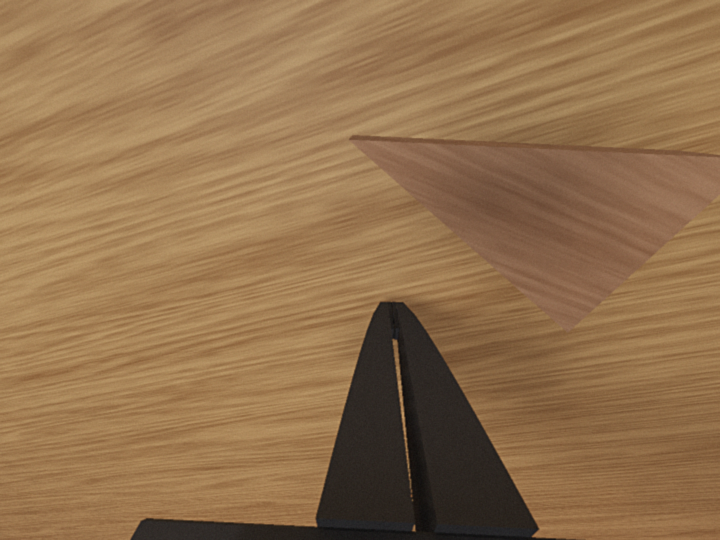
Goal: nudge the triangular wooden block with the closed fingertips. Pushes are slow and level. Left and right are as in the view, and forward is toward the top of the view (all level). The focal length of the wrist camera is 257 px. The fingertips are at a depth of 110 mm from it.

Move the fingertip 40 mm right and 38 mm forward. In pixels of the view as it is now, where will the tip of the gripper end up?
(513, 222)

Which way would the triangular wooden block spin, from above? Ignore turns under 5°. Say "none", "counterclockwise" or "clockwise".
none

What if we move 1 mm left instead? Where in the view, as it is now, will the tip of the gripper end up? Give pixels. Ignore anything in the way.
(388, 306)

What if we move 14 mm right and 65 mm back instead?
(408, 398)
